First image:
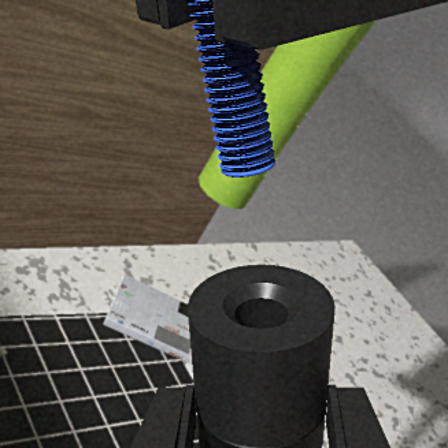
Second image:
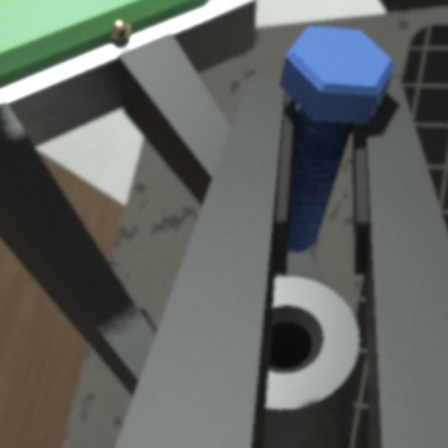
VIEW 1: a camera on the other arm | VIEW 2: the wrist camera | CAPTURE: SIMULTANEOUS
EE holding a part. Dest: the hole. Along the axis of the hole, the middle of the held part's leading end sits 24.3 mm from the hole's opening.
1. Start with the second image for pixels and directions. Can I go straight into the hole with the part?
Not yet. Tilt the part's rear end 11 degrees left, pivoting on its tip. Move the part 1.0 mm left and 1.7 mm toward the camera. Then push it straight in.
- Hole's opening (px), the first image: [261, 304]
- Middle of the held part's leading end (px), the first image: [248, 168]
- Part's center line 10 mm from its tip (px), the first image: [235, 94]
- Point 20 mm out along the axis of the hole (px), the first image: [261, 193]
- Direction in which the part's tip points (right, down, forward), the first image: [0.15, 0.84, 0.53]
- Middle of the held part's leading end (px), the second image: [291, 232]
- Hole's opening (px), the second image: [285, 338]
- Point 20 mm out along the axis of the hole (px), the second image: [284, 261]
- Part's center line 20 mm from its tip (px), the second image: [319, 137]
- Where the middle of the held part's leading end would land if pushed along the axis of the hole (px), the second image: [291, 328]
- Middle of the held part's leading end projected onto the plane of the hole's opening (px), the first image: [250, 307]
